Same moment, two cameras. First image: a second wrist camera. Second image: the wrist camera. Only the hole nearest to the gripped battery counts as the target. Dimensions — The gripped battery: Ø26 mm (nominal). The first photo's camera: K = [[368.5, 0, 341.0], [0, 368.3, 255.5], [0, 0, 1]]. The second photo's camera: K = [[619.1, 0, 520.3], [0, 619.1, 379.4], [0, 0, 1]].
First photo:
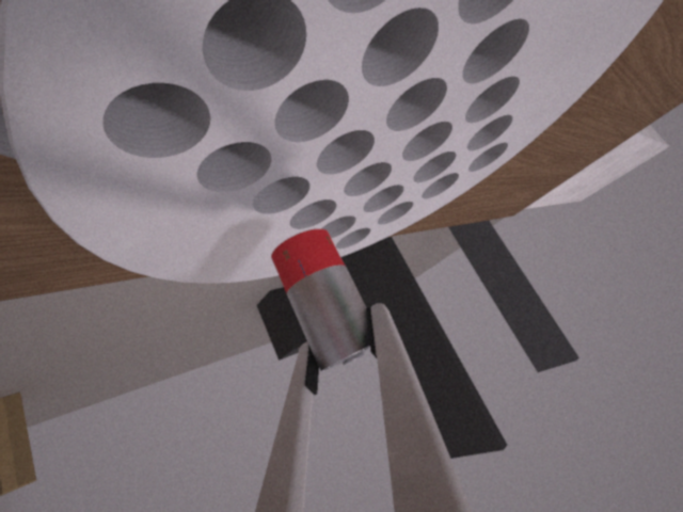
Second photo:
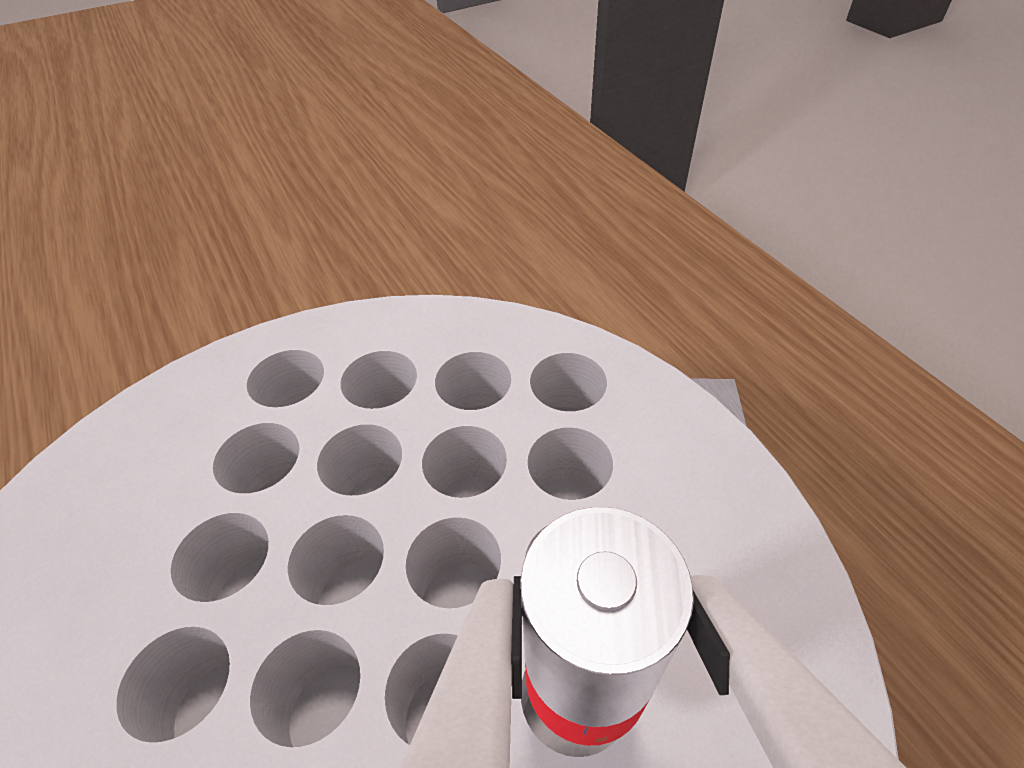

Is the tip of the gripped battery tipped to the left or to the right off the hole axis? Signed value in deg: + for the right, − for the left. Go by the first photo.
-0.2
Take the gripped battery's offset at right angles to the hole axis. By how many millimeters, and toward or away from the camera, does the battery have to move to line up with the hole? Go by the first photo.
2.2 mm away from the camera.
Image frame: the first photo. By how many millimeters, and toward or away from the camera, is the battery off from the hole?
2.2 mm toward the camera.
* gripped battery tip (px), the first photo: [300, 245]
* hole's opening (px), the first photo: [282, 196]
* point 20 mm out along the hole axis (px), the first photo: [299, 234]
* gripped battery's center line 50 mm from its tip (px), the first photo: [352, 357]
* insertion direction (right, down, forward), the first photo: [-0.43, -0.86, 0.29]
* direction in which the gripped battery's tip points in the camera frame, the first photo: [-0.43, -0.85, 0.29]
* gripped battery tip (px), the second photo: [586, 676]
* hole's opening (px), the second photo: [575, 693]
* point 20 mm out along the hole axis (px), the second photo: [579, 669]
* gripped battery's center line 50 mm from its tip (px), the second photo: [606, 582]
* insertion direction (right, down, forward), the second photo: [0.02, 0.65, 0.76]
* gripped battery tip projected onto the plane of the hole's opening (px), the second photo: [580, 705]
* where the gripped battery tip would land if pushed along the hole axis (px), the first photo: [276, 195]
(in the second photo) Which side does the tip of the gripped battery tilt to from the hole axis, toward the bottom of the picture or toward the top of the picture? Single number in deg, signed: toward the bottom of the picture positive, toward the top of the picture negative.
0.0
